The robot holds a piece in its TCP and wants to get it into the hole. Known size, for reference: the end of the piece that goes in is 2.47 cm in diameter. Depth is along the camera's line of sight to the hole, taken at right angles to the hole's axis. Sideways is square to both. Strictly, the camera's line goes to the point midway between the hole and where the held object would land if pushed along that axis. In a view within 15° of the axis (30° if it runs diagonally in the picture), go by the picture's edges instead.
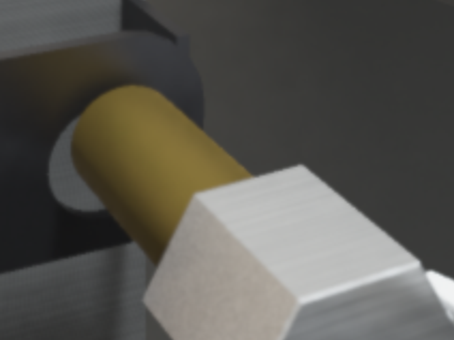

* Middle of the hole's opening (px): (108,161)
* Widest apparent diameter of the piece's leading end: 99 px
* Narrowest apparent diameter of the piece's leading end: 81 px
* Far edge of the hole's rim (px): (144,198)
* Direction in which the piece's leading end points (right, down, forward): [-0.40, -0.40, 0.83]
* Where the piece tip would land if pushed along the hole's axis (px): (116,131)
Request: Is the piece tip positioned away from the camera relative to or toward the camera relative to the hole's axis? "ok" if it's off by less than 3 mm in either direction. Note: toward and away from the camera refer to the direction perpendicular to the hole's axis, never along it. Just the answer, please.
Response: Toward
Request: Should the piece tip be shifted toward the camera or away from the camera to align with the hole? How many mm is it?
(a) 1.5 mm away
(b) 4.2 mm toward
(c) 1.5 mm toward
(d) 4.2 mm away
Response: d
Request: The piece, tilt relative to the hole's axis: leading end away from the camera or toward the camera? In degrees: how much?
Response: 0°
